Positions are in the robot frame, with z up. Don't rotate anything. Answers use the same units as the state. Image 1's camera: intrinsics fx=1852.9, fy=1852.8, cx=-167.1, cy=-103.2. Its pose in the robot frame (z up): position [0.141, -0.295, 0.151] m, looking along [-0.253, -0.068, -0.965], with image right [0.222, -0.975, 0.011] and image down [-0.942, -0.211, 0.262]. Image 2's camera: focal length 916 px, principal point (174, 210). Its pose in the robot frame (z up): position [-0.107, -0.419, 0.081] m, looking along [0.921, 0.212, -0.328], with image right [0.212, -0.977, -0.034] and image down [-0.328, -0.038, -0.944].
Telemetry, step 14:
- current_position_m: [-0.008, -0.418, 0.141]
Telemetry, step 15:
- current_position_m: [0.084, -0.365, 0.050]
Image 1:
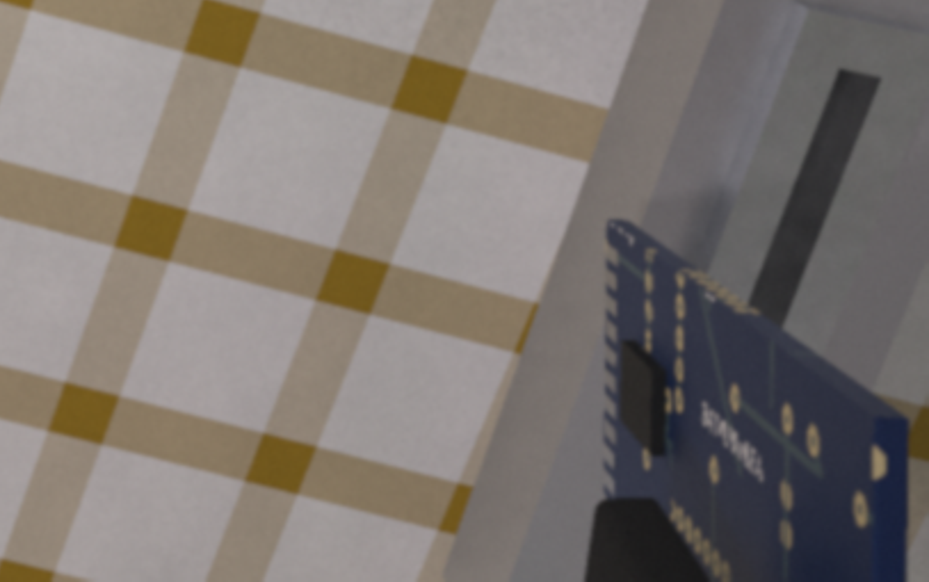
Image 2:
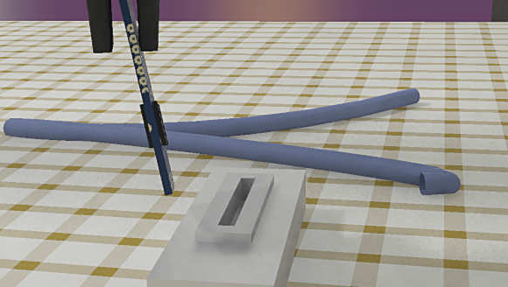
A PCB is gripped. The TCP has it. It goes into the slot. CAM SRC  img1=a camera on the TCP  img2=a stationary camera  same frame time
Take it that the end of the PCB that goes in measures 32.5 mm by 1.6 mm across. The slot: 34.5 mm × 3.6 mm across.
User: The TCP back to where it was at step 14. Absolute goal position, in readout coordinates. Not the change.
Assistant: [-0.008, -0.418, 0.141]
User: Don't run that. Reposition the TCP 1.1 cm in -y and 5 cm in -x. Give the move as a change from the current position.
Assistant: [-0.050, -0.011, 0.000]
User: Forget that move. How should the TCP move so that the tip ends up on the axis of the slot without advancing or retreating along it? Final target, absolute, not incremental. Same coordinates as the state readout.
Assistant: [0.098, -0.378, 0.050]
